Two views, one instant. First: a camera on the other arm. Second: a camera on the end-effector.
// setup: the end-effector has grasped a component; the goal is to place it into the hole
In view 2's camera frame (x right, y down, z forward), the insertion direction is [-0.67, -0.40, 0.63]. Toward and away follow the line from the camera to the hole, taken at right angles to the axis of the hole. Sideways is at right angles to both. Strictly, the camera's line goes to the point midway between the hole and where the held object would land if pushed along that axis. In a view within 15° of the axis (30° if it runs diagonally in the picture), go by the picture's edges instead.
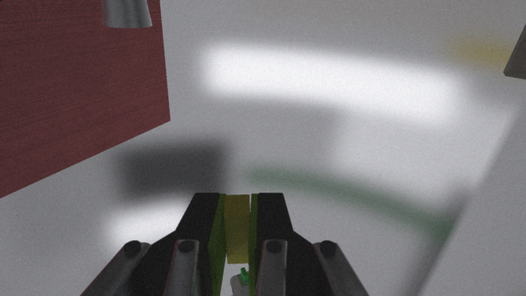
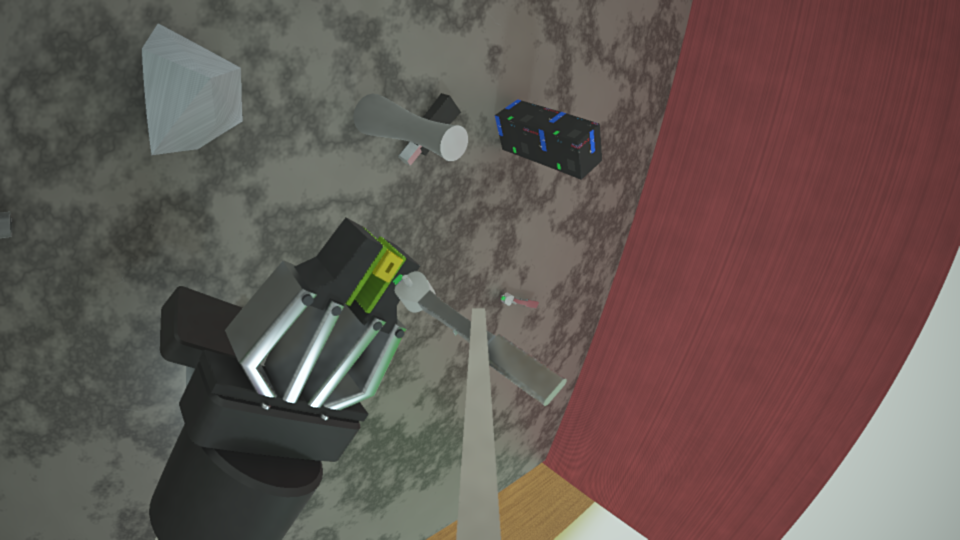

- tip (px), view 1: x=244, y=271
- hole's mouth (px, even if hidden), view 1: x=239, y=252
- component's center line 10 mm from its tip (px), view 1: x=244, y=287
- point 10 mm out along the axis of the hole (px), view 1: x=240, y=269
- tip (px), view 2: x=397, y=278
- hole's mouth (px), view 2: x=389, y=267
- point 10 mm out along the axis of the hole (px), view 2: x=403, y=277
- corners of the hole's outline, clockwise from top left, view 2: x=391, y=261, x=394, y=264, x=388, y=273, x=384, y=271
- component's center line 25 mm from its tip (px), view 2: x=435, y=306
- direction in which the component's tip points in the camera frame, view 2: [-0.67, -0.40, 0.63]
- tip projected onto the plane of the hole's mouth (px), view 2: x=385, y=269
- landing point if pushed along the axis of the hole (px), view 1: x=243, y=255
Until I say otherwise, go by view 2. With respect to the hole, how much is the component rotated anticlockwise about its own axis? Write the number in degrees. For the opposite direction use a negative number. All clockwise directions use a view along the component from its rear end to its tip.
-19
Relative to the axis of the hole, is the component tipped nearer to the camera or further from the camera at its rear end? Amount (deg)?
0°
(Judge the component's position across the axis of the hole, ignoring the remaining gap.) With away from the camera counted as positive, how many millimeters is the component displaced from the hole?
-1.5 mm
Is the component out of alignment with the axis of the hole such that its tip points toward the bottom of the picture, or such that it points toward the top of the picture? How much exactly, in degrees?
0°
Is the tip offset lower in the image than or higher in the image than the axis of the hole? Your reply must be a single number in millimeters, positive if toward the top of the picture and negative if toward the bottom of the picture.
-1.8
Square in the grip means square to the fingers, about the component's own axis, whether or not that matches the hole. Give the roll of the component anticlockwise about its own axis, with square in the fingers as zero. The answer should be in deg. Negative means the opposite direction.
25
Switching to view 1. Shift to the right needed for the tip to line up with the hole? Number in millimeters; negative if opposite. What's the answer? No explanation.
-1.5
